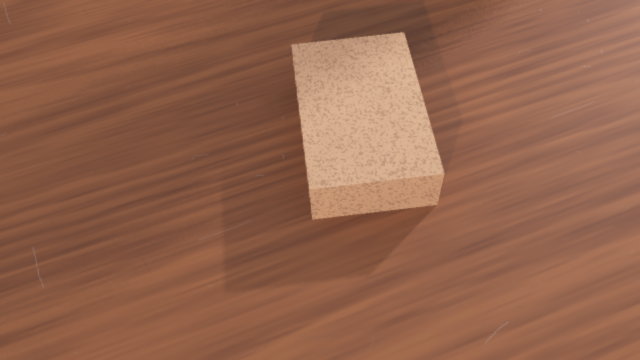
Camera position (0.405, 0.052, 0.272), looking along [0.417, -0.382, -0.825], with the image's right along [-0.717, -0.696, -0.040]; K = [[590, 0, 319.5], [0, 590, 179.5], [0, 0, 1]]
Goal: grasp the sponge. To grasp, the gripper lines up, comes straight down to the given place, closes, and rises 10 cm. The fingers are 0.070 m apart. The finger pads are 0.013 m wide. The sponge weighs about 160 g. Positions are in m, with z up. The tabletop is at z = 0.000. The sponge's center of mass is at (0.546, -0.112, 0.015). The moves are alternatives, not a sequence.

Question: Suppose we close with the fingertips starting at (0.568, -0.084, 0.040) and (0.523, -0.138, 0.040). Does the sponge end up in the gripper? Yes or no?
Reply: No

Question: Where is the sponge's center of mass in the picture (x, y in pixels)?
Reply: (360, 120)

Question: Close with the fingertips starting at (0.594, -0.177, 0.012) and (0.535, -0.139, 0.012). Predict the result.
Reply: A finger hits the sponge on the way in.
